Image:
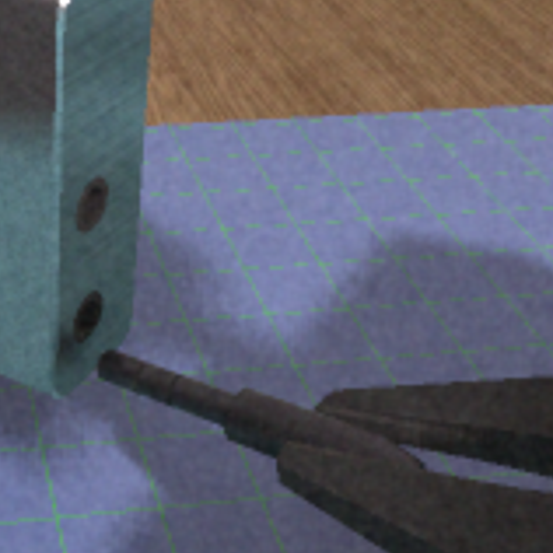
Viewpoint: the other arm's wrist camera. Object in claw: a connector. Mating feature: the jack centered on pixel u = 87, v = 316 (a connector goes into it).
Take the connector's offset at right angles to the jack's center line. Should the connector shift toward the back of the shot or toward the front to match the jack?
Toward the front

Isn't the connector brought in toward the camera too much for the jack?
No

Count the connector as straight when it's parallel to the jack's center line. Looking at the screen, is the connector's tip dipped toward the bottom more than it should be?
Yes

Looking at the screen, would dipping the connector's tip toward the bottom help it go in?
No

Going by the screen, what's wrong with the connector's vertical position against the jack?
It's low

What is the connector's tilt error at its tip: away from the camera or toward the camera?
The tip is off by 5° away from the camera.

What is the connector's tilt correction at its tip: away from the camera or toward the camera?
The tip needs 5° toward the camera.
